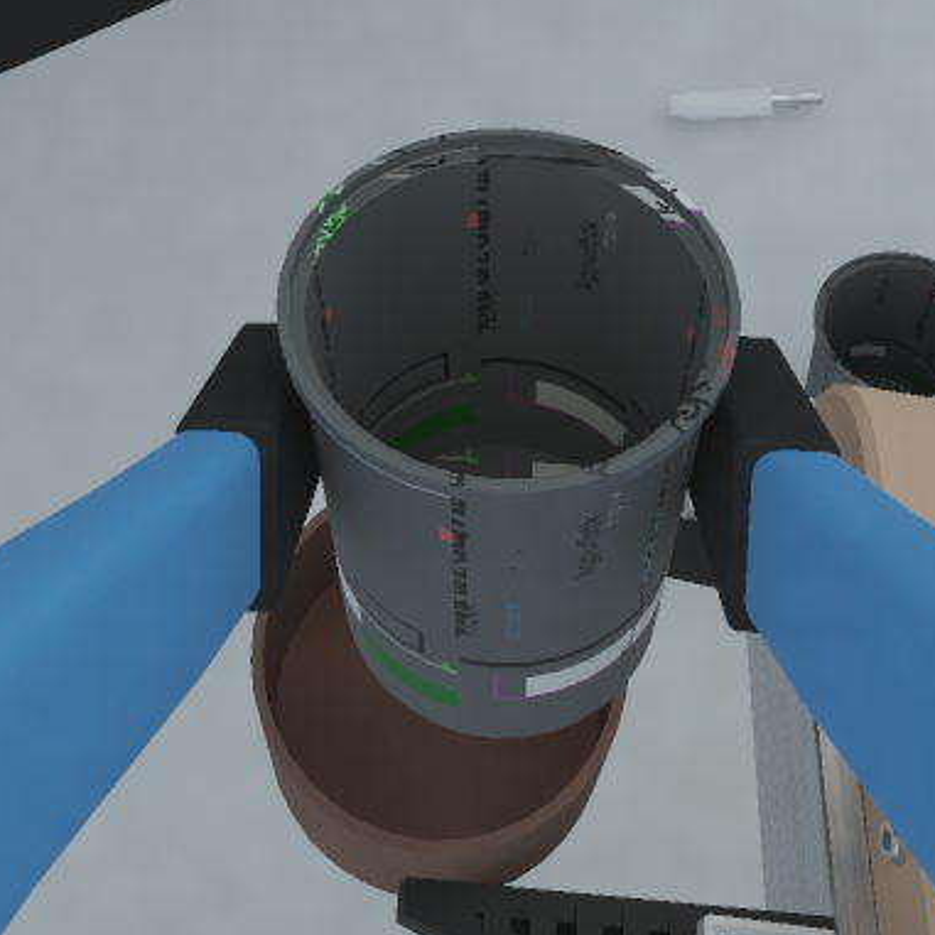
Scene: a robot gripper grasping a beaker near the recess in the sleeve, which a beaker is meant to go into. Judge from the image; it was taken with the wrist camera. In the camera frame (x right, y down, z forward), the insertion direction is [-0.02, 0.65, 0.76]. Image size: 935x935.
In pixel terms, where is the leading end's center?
(500, 577)
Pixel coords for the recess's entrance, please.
(440, 643)
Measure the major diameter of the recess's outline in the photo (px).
362 px
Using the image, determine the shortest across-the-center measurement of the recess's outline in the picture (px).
353 px
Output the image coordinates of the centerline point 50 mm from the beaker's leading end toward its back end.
(506, 330)
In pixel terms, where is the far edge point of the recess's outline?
(458, 479)
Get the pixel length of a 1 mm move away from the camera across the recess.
7.8
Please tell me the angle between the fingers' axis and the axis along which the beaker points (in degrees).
56 deg
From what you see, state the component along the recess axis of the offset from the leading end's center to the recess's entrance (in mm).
13 mm
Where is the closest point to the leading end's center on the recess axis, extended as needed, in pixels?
(442, 607)
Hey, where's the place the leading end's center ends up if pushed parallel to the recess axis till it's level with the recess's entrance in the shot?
(495, 614)
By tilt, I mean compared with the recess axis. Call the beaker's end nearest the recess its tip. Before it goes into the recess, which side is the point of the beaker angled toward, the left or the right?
It's angled toward the right.
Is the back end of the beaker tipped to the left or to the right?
left
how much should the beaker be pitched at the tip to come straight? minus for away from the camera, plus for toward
-6°
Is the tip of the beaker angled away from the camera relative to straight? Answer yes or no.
no
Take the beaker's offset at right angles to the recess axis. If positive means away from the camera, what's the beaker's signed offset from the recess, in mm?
+5 mm
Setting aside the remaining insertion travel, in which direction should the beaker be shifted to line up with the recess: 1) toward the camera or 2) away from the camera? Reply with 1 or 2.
1
